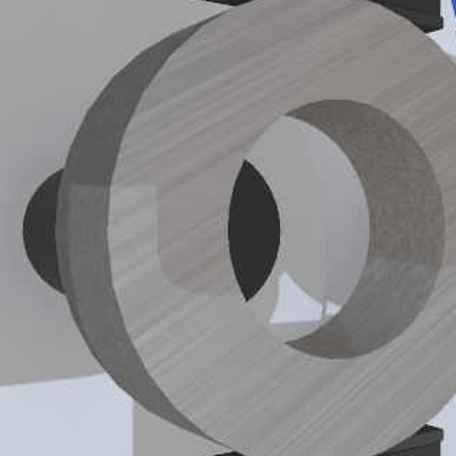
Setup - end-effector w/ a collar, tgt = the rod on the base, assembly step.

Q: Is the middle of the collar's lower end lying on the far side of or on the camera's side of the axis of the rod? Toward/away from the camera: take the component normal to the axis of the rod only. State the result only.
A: far side

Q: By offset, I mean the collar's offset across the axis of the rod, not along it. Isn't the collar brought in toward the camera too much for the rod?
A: No

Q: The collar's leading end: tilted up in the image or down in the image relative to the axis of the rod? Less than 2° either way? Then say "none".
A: none

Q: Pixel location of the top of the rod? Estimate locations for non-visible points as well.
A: (201, 231)

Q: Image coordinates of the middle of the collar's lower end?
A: (276, 229)

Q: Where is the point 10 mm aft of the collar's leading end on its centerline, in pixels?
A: (321, 229)

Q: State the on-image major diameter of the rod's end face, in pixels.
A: 178

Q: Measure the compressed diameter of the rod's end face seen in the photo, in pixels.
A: 168

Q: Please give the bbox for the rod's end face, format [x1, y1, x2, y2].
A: [111, 142, 280, 320]

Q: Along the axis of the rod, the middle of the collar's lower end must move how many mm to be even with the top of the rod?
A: 16 mm

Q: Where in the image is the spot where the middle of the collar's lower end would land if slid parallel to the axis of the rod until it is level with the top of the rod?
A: (215, 229)
